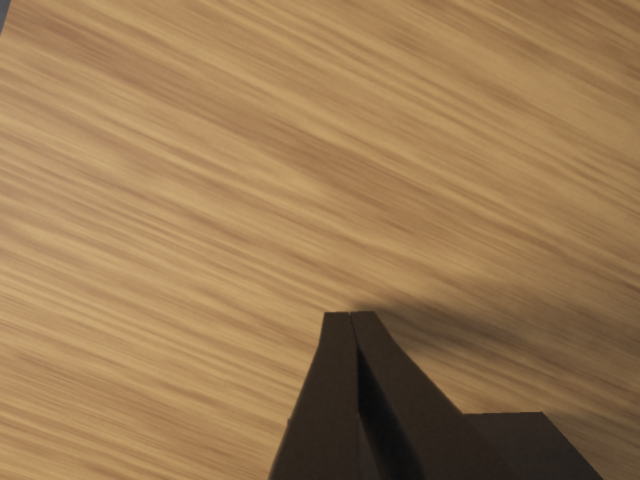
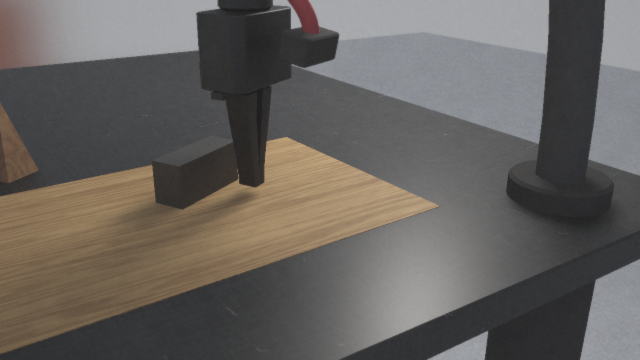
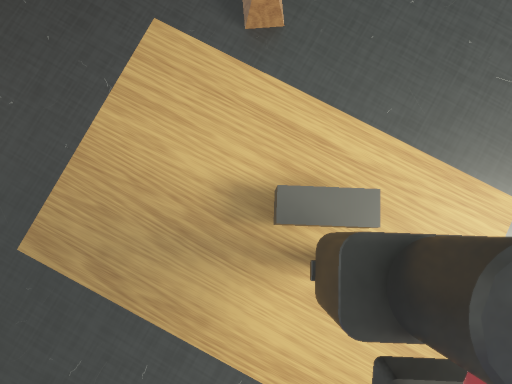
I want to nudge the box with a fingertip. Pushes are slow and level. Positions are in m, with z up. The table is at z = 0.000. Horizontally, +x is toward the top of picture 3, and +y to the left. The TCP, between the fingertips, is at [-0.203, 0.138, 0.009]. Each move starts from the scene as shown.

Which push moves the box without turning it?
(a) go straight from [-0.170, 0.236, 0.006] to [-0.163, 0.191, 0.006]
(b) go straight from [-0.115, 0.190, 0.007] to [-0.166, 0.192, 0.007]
(a)

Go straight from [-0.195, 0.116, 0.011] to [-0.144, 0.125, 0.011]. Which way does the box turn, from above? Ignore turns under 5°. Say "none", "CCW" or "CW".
CCW

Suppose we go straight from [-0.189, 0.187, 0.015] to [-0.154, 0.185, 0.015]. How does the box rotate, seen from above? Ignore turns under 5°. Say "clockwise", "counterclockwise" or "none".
clockwise

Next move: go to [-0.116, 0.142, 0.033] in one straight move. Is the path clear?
No.

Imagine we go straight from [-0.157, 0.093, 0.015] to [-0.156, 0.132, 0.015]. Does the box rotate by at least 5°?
No.

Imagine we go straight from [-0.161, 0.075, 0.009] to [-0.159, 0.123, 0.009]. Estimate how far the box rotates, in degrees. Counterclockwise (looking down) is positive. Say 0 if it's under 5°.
0

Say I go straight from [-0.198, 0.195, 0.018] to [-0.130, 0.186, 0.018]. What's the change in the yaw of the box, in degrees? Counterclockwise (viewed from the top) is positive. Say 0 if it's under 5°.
-52

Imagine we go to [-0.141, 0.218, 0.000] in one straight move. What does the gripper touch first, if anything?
The box

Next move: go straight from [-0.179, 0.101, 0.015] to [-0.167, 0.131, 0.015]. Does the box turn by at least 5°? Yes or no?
No

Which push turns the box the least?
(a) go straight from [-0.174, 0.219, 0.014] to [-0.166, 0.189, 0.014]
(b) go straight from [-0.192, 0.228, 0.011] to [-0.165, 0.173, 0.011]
(a)

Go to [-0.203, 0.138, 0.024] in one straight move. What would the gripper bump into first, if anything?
Nothing

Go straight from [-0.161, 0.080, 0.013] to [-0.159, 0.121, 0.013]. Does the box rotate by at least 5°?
No

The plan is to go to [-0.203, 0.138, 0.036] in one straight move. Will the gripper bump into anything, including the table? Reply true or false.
false

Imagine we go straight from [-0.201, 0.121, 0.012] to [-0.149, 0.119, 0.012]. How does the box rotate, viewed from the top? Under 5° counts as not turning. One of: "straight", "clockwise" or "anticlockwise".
anticlockwise

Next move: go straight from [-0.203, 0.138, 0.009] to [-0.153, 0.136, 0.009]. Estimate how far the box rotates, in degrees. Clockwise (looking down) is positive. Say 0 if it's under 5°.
-35

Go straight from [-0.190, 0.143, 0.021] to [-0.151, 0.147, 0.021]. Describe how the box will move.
It slides, and turns counterclockwise by about 30° (seen from above).

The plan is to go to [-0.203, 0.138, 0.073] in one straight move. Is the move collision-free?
Yes.

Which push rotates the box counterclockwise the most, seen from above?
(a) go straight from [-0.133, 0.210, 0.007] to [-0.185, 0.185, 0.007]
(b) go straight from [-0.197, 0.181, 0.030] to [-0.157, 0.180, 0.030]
(a)
